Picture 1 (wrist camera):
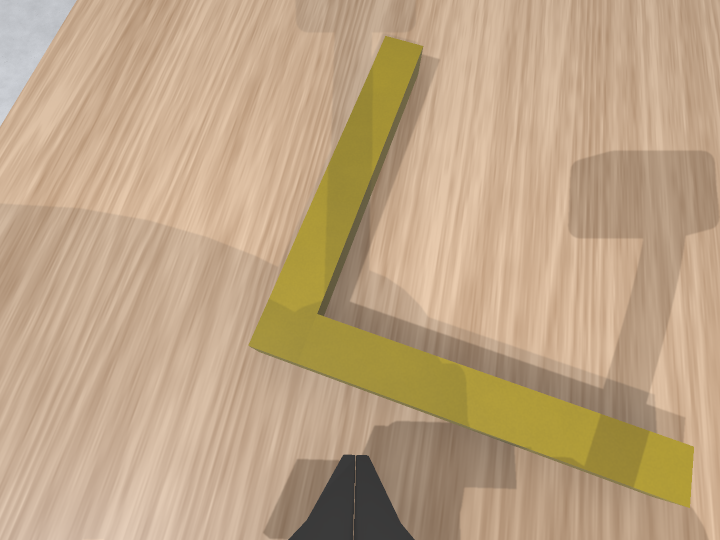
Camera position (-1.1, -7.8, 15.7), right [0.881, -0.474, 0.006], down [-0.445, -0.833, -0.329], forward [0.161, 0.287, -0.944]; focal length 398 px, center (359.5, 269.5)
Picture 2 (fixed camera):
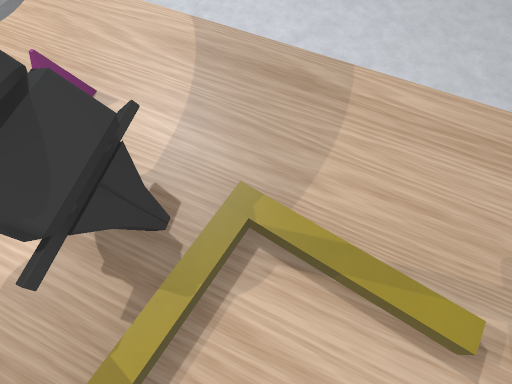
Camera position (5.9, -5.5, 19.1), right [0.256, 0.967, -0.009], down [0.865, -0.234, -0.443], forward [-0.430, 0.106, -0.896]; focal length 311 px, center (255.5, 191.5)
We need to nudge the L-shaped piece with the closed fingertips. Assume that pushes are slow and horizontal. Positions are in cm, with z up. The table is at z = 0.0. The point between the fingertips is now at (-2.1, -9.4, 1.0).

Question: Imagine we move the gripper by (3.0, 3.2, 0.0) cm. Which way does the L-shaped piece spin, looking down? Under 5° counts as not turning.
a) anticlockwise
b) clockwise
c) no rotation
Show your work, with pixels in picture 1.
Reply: The push goes from (355, 469) to (387, 340).
In picture 1, it goes mostly up.
The center of mass is at (404, 276).
The push's line passes through the center of mass.
Pushing up, through the center of mass, slides it with almost no turn.
Answer: c

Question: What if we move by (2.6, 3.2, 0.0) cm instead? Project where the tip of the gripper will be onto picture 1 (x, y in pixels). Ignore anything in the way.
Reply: (377, 345)

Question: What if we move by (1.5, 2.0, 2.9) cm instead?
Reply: (367, 386)
